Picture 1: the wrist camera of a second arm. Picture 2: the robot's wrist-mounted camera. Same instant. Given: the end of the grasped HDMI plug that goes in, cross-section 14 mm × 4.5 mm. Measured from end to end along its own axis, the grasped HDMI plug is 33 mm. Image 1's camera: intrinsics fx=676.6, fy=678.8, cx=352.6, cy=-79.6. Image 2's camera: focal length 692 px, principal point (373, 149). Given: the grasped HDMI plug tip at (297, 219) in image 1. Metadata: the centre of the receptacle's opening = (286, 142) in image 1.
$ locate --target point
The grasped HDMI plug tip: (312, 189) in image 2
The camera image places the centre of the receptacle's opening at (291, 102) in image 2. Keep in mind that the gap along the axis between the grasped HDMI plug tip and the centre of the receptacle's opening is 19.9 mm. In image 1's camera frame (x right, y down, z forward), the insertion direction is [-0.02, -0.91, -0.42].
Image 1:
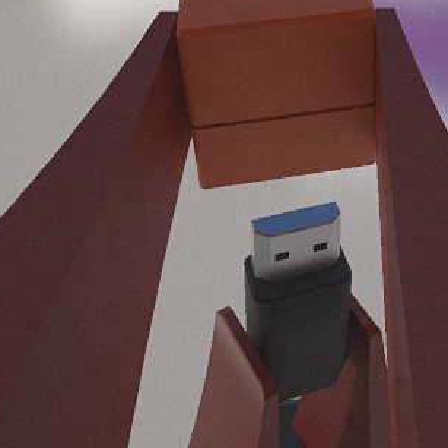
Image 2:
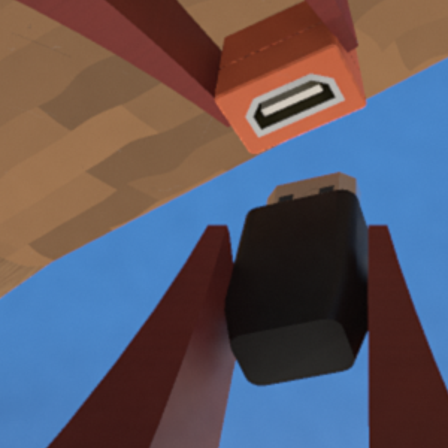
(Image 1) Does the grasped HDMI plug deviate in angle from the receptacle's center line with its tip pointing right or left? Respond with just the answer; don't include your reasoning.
Right

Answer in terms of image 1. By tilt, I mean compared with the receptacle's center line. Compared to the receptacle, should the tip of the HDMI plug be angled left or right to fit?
Left.

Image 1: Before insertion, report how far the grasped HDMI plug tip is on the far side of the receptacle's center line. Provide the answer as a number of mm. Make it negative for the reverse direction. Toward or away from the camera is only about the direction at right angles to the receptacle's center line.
4.4

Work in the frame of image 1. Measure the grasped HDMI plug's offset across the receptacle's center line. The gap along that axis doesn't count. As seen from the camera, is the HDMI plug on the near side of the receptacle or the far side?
far

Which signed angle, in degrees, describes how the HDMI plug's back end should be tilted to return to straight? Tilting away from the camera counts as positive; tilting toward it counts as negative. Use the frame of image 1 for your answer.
+6°

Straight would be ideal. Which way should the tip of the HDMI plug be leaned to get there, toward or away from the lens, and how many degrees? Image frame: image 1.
Toward the lens, 6°

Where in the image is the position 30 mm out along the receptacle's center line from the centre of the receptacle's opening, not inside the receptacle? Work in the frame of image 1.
(297, 289)

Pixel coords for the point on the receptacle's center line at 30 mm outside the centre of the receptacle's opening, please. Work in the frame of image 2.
(294, 215)

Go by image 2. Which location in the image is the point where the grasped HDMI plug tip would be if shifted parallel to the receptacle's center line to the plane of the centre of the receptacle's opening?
(308, 119)

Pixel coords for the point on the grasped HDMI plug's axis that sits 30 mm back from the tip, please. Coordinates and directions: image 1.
(297, 361)

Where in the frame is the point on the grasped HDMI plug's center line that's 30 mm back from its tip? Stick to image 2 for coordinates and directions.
(295, 336)

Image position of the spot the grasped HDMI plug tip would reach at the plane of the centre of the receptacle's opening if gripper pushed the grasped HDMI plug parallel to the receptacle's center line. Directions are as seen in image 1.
(290, 119)

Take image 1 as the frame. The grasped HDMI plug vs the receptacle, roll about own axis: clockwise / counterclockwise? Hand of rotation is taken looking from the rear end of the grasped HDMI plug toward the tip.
Clockwise

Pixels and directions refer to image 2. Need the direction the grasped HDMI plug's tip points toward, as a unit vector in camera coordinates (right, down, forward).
[-0.01, -0.51, 0.86]
